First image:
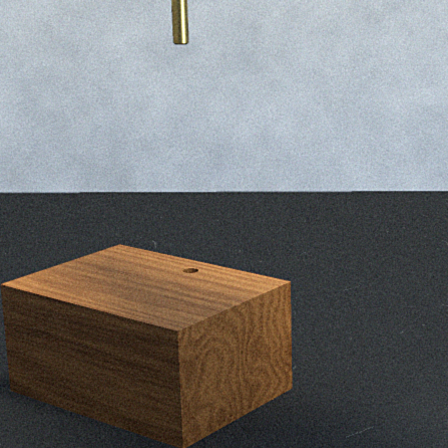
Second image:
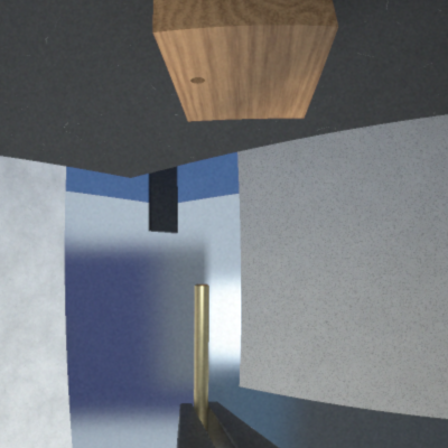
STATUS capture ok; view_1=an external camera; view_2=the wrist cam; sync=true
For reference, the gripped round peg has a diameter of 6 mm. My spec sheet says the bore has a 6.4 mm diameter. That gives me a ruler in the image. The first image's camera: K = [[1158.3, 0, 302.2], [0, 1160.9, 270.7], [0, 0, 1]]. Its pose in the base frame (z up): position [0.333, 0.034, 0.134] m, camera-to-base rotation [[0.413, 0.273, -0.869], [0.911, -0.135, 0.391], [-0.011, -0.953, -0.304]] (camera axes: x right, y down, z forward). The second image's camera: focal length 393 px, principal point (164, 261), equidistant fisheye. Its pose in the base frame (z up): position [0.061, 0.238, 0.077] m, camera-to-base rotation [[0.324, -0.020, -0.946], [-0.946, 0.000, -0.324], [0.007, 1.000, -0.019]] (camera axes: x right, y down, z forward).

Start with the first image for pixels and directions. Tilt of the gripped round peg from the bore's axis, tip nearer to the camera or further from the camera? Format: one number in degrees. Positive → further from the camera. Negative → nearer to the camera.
0
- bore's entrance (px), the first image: (190, 270)
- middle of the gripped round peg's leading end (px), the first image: (181, 44)
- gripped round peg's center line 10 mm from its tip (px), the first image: (179, 16)
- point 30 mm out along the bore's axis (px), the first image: (187, 196)
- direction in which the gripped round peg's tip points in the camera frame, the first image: [0.01, 0.95, 0.30]
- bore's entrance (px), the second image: (197, 80)
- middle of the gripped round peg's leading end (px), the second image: (201, 284)
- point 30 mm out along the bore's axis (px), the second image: (199, 143)
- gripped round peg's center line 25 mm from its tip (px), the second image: (201, 345)
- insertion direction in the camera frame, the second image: [-0.01, -1.00, 0.02]
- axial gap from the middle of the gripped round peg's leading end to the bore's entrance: 88.4 mm
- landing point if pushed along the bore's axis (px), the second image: (197, 80)
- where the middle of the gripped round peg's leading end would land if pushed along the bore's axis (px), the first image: (190, 270)
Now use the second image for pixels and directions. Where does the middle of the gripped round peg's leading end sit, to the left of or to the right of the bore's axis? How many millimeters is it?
0.1 mm left
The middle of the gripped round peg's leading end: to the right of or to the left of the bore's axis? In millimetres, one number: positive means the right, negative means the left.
-0.1
